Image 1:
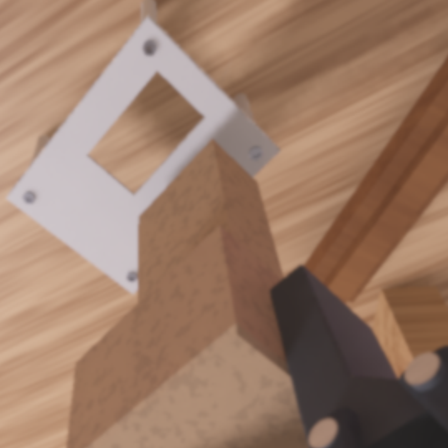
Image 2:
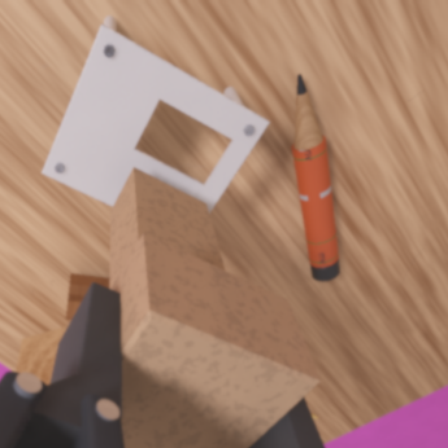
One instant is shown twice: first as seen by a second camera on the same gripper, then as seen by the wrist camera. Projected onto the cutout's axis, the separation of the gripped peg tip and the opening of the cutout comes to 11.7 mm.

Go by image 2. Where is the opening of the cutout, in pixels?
(183,144)
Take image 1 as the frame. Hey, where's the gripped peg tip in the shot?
(196,197)
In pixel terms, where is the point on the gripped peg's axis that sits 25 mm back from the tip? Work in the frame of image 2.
(162,237)
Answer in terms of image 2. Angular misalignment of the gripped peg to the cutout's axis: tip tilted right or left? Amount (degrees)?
0 deg
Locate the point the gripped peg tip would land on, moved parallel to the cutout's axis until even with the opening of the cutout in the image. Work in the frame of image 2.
(156,192)
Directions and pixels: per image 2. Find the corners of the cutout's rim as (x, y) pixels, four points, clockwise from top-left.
(159,98), (233,140), (204,185), (133,149)
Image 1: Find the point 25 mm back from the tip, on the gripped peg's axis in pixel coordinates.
(201,238)
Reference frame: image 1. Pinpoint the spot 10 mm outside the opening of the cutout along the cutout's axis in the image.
(145,150)
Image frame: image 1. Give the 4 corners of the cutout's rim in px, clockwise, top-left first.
(157,70), (205,117), (134,195), (86,155)
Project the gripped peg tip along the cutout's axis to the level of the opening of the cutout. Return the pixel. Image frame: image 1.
(194,181)
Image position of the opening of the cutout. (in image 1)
(144,137)
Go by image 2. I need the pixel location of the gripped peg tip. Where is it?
(158,205)
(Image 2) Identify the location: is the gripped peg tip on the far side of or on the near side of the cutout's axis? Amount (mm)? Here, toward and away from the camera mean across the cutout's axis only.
15.9 mm to the far side
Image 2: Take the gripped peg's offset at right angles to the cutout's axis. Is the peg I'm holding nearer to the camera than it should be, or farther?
It's farther than it should be.
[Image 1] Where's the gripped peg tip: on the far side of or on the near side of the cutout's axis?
far side
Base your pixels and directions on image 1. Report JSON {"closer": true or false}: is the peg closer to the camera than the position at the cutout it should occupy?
{"closer": false}
